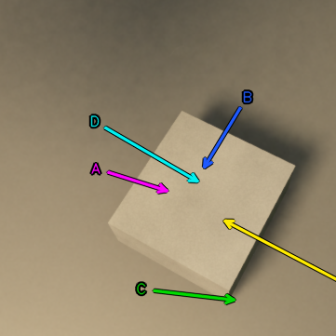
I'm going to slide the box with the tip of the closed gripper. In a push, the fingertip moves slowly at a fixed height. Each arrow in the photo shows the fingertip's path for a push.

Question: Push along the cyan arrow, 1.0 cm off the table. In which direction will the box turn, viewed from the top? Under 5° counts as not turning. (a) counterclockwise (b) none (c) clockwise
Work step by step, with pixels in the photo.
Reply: The push goes from (105, 127) to (197, 181).
In the photo, it goes mostly right.
The center of mass is at (204, 204).
The push's line passes above the center of mass.
Pushing right, above the center of mass, turns it clockwise.
Answer: c
